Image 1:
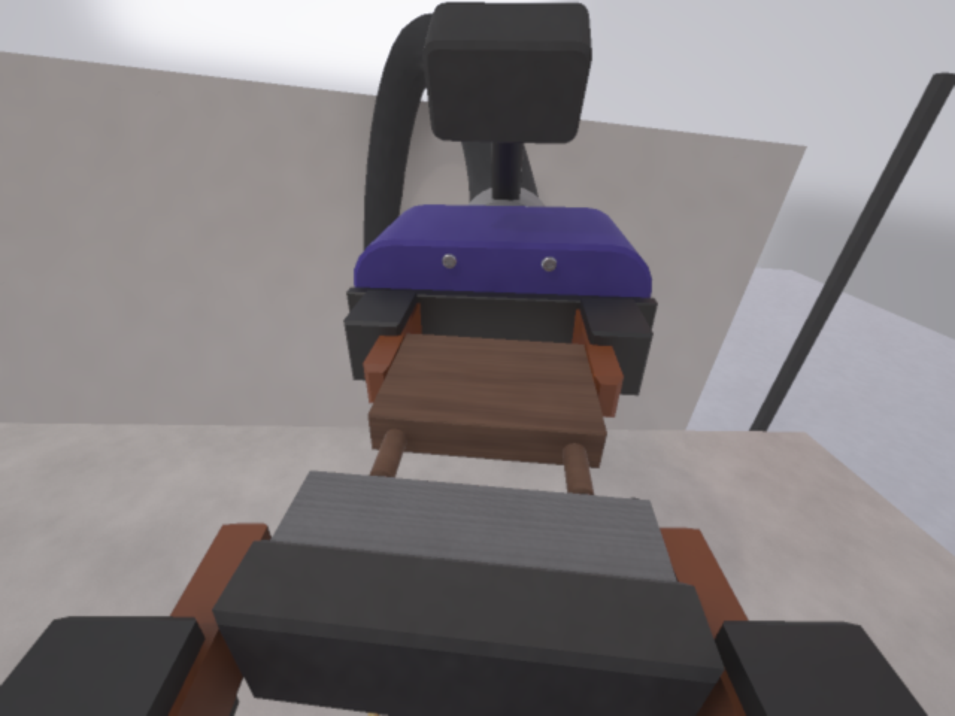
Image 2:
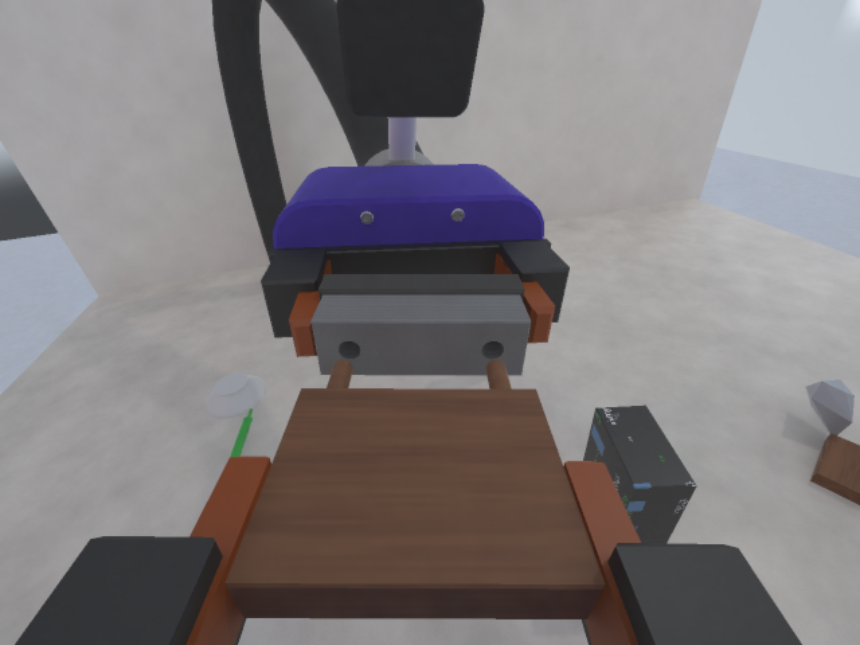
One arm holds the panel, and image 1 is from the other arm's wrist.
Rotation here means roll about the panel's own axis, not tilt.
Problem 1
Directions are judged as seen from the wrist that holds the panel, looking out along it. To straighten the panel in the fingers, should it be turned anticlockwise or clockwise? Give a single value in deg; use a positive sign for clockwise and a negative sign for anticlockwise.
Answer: 1.1
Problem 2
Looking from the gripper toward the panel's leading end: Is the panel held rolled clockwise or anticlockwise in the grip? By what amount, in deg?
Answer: anticlockwise, 1.1°
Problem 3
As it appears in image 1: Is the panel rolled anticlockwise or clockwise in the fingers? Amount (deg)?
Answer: clockwise, 1.1°
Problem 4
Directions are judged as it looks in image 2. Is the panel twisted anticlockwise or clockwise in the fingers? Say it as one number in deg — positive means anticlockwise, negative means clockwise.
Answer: 1.1
